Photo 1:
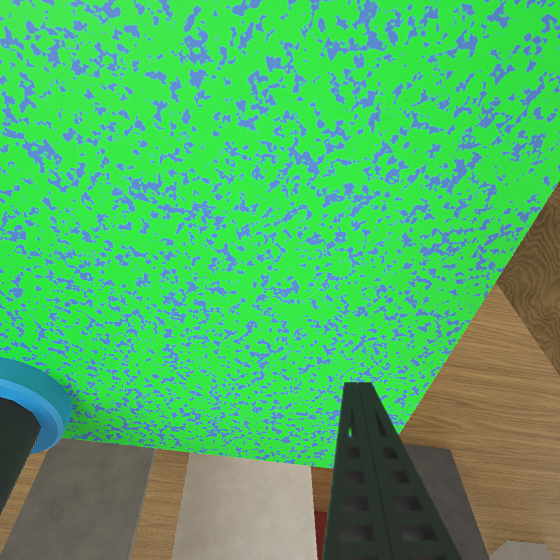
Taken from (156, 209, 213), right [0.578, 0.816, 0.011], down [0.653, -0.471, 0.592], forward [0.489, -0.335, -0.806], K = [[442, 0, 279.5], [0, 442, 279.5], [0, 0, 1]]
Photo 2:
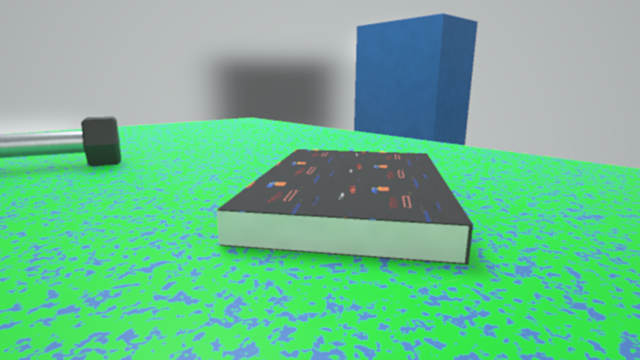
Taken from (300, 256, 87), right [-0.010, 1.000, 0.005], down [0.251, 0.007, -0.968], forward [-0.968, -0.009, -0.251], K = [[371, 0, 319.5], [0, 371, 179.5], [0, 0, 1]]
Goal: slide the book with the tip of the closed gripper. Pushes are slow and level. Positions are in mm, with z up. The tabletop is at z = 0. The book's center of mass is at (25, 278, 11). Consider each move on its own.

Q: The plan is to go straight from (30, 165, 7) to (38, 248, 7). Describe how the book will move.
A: It slides, and turns counterclockwise by about 10° (seen from above).

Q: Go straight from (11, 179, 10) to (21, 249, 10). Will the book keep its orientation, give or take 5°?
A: Yes

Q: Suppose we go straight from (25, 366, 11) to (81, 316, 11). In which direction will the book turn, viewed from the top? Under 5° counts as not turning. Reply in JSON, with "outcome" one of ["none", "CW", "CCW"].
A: {"outcome": "CW"}

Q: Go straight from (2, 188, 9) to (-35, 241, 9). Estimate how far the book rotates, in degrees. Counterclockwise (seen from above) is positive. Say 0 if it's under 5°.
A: -14

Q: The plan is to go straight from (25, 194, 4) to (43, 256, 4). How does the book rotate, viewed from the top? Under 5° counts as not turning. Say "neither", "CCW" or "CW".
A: CCW

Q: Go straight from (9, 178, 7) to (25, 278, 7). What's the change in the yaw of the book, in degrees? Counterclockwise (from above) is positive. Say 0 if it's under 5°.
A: 0

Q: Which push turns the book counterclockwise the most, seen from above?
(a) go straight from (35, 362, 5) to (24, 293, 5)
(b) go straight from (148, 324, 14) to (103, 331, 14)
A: (b)
